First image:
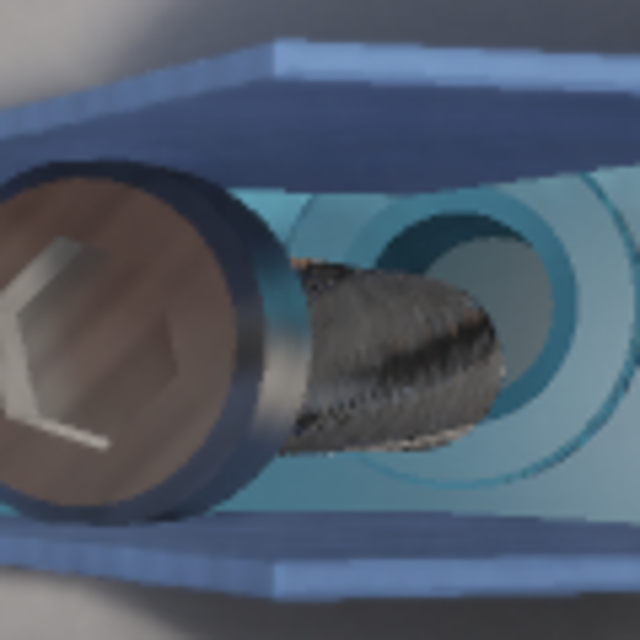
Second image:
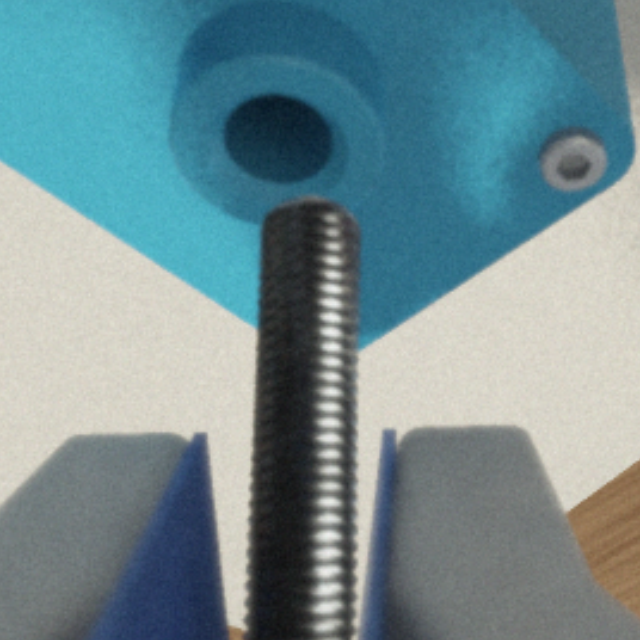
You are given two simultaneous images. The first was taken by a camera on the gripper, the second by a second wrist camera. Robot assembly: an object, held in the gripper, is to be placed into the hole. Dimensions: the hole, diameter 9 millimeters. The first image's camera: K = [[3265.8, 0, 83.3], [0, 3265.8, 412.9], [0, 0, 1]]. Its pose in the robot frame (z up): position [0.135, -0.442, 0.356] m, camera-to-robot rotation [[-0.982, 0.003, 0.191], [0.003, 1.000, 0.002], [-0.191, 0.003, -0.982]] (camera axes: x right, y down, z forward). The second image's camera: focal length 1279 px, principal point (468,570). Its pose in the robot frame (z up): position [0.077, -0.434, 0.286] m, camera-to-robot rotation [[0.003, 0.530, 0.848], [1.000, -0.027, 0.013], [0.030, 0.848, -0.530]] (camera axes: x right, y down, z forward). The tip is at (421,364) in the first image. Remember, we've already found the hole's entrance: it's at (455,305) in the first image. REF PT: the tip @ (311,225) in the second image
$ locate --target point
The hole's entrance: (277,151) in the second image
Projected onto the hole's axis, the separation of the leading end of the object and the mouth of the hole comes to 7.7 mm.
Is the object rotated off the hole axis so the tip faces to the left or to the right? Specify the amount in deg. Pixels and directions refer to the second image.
1° left

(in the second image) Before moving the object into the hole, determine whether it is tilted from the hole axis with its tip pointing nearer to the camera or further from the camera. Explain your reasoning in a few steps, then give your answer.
Tip at (311,225)
30 mm back along its center line: (301,576)
If it were straight, that would be at (295,541)
The difference has a component of 40.0 px further from the camera
At about 7.81 px/mm, that's 40.0 / 7.81 = 5.1 mm
Its tail end leans asin(5.1 / 30) = 10° that way, so its tip points nearer to the camera
Final answer: nearer
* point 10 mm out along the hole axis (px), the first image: (437,298)
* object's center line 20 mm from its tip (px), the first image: (289,355)
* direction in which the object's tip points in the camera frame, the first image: [0.36, 0.00, 0.93]
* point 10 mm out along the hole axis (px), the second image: (271,237)
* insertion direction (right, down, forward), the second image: [-0.03, -0.85, 0.53]
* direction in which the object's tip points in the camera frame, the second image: [-0.02, -0.93, 0.38]
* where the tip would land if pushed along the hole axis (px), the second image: (314,159)
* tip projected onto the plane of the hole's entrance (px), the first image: (436,366)

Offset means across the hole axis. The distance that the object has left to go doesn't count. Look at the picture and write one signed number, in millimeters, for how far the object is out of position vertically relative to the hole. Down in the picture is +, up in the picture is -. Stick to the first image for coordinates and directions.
+2.9 mm

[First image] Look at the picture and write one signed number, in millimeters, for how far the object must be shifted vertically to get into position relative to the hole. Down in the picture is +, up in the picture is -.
-2.9 mm

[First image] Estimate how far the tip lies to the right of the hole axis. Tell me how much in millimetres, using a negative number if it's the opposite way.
-0.9

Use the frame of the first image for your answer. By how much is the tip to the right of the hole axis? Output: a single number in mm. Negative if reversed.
-0.9
